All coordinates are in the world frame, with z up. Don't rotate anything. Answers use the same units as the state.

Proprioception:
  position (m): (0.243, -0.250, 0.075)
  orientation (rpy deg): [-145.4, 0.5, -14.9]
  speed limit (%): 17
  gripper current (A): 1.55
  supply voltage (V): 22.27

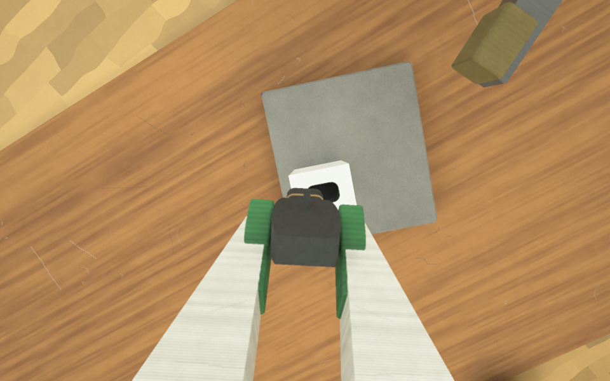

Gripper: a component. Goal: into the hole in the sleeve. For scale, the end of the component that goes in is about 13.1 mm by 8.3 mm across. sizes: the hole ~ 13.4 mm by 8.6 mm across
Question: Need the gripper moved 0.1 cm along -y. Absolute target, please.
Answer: (0.243, -0.251, 0.075)
